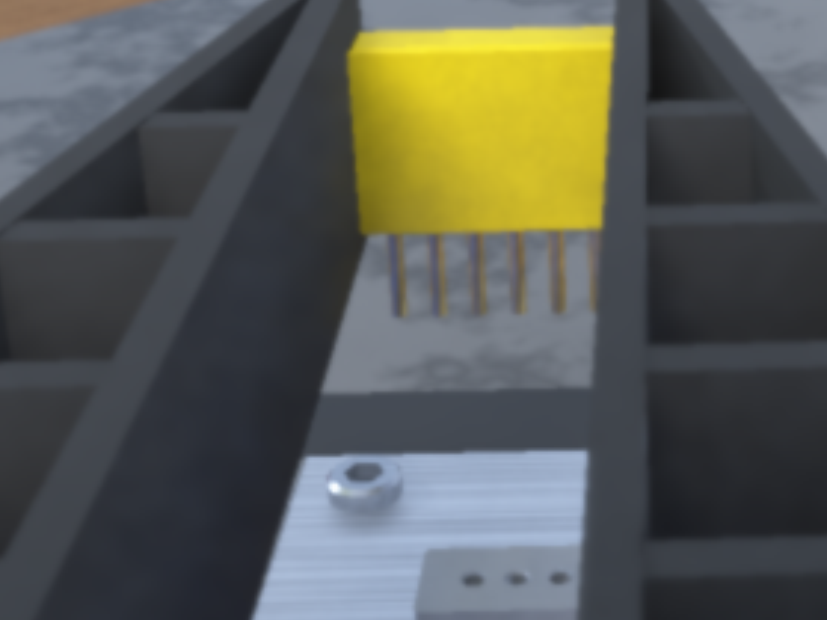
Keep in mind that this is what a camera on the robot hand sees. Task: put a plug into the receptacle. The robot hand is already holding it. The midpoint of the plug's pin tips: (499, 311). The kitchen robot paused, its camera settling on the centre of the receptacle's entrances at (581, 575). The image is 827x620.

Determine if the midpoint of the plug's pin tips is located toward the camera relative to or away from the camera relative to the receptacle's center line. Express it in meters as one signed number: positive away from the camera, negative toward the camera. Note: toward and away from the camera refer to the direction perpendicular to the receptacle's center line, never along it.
+0.0142
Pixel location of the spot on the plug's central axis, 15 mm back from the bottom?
(487, 92)
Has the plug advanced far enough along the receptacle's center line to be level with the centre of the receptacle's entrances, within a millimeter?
no
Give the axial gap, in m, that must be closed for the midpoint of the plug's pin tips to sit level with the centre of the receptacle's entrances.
0.0104 m
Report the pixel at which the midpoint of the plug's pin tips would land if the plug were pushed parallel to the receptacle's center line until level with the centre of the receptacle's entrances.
(506, 455)
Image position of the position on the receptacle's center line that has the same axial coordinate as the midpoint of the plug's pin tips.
(575, 419)
